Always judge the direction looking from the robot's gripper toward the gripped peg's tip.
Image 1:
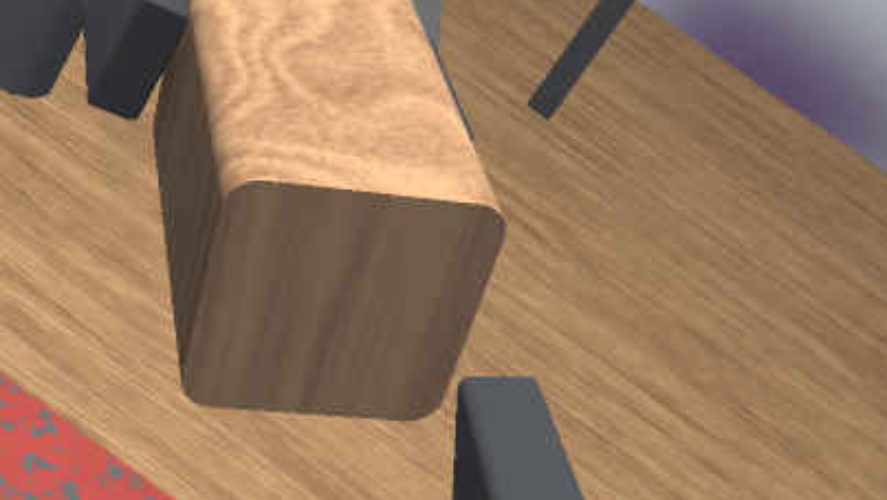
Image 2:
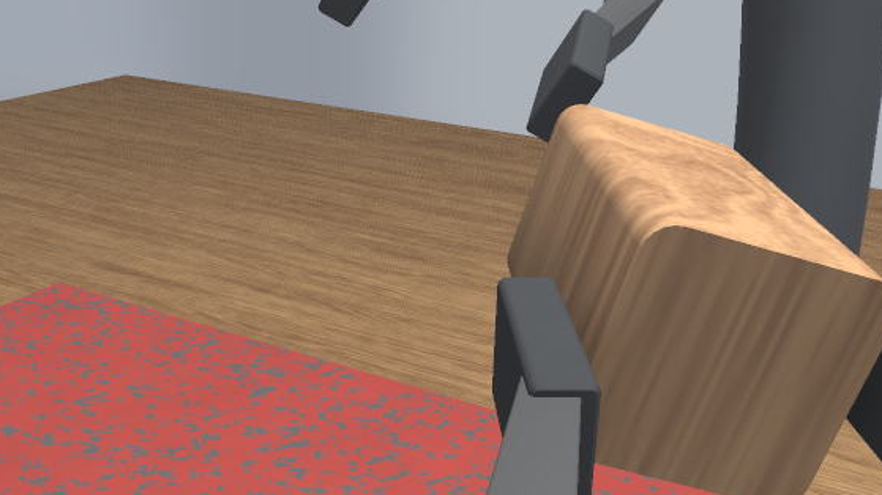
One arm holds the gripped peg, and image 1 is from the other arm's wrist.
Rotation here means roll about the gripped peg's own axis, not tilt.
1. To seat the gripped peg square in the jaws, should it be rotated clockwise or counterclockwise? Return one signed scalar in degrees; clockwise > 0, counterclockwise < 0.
-16
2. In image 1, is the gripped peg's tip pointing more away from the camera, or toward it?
Toward
